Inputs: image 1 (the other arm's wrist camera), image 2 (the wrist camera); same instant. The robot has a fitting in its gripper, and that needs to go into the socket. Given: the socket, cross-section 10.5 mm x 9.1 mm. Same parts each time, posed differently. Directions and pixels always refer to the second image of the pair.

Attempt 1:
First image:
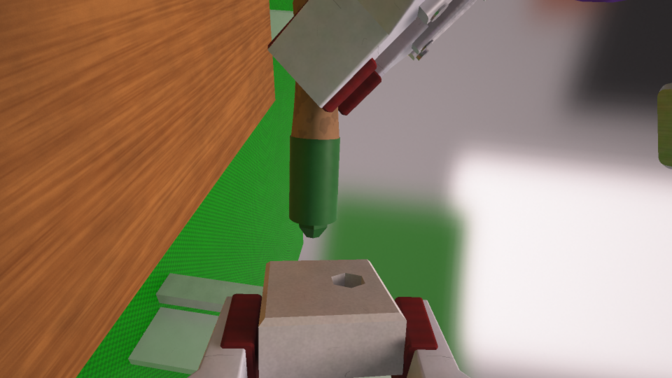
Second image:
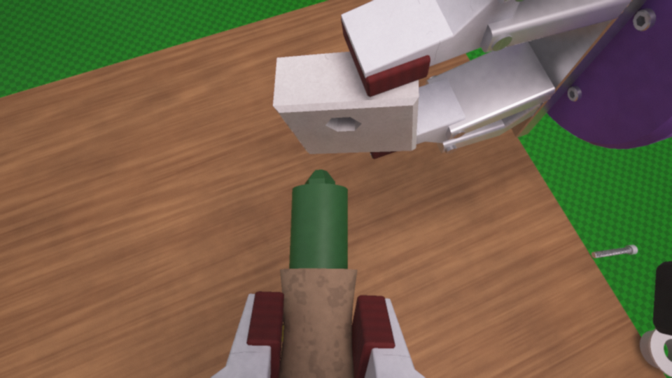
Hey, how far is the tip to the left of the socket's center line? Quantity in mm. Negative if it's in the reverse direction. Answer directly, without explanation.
6
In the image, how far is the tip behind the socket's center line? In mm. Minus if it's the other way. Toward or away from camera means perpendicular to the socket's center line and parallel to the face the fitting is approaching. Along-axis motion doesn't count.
11
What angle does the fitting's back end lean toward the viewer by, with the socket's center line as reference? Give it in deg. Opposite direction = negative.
0
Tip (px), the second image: [320, 171]
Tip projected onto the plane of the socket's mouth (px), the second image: [321, 139]
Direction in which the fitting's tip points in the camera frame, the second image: [0.01, -0.97, 0.24]
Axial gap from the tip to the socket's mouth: 11 mm

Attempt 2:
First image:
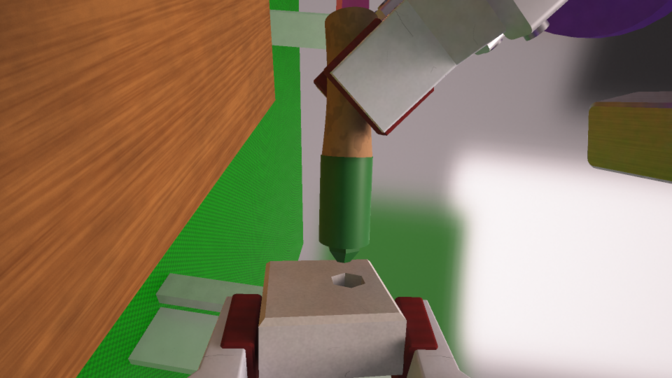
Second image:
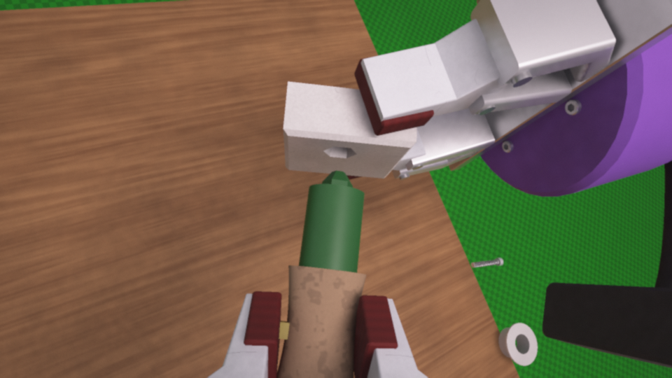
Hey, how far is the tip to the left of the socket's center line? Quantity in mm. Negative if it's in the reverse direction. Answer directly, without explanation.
0
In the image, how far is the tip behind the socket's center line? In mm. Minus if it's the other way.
2
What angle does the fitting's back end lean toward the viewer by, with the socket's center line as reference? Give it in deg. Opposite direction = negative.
0
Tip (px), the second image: [338, 172]
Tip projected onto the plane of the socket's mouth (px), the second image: [339, 154]
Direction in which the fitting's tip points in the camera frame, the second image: [0.11, -0.96, 0.25]
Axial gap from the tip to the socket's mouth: 6 mm

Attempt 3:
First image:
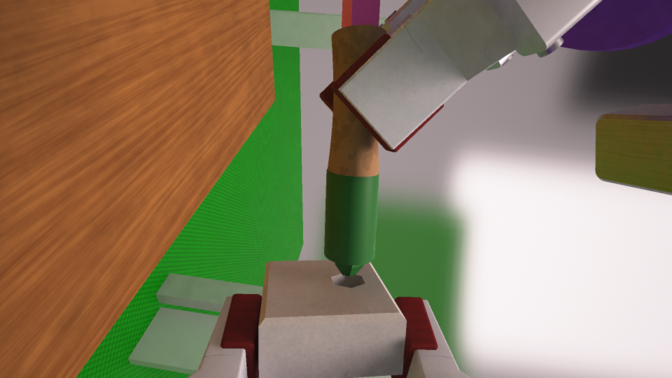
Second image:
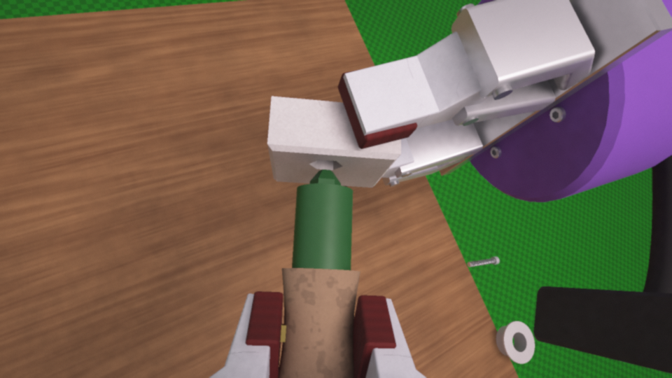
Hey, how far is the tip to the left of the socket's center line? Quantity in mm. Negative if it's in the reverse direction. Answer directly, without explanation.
0
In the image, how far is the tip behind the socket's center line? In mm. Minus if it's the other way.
0
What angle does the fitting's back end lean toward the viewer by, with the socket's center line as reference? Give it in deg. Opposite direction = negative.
0
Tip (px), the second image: [325, 171]
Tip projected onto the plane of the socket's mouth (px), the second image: [326, 165]
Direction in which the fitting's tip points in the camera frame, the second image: [0.04, -0.97, 0.24]
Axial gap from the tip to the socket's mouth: 2 mm
